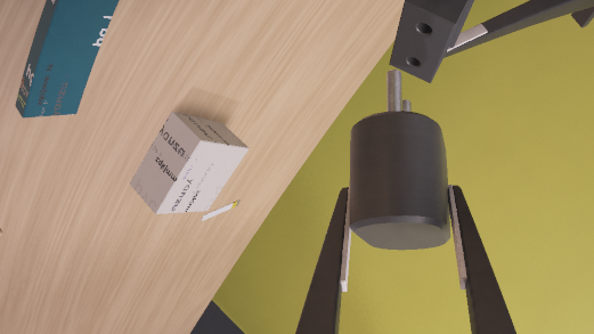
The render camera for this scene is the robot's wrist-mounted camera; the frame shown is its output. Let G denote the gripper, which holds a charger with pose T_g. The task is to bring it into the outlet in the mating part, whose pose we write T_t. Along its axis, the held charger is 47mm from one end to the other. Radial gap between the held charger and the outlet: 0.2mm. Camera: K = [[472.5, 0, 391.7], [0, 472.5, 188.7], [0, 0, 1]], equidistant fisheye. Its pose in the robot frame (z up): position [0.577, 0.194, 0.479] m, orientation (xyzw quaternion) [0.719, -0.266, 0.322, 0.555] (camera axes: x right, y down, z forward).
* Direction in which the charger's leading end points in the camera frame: [-0.02, -0.95, 0.30]

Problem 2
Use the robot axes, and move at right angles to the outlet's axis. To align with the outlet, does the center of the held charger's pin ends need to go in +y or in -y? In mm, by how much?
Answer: +y, 2.8 mm
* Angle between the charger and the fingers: 33.2 degrees
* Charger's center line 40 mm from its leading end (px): x=402, y=213

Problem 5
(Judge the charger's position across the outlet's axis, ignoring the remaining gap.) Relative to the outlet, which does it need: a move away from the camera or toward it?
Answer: toward

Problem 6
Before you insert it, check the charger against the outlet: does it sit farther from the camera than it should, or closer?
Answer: Farther

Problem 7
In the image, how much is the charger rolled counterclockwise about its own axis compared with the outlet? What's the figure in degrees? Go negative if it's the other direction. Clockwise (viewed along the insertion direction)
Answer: 18.3

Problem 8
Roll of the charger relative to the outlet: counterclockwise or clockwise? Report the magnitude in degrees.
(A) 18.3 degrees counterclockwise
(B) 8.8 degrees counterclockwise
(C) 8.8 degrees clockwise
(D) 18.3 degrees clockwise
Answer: A
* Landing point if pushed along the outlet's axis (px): x=418, y=52

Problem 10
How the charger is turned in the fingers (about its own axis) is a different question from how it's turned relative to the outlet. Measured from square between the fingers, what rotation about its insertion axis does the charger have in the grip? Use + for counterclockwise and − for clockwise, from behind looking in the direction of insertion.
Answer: 10.1°

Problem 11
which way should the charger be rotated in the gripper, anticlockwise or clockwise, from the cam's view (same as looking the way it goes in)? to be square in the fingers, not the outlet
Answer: clockwise

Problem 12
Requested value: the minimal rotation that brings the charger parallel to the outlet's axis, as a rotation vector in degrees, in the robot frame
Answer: [-4, -25, -2]

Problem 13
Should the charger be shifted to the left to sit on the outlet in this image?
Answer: Yes

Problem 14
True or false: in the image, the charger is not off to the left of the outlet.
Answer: True

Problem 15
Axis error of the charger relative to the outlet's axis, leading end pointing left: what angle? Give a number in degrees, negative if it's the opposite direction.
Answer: 25.3

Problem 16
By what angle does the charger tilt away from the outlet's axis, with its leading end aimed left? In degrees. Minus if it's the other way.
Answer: 25.3
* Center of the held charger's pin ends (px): x=399, y=87

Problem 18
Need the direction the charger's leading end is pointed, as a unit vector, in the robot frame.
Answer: [0.75, -0.06, -0.66]
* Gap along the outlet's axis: 15.4 mm
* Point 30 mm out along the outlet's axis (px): x=378, y=120
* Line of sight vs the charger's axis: 60.5 degrees
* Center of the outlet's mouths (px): x=418, y=46

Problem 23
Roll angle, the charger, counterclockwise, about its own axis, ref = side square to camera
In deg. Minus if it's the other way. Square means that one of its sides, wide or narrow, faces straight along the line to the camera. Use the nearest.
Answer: 9.1
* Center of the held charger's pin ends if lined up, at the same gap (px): x=399, y=82
